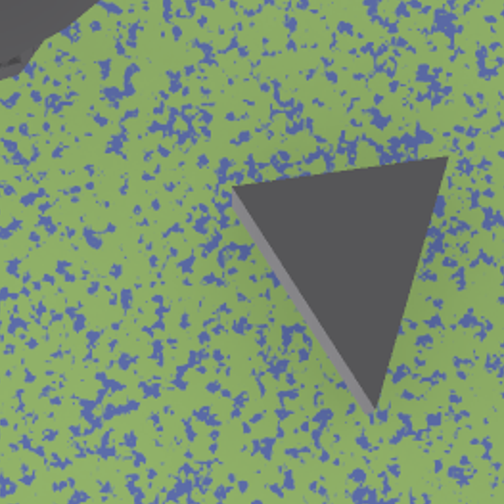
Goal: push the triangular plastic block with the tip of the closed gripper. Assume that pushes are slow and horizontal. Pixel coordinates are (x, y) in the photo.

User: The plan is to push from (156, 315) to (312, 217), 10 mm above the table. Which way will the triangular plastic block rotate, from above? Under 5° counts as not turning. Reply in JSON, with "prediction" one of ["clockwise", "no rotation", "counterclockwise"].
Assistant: {"prediction": "clockwise"}
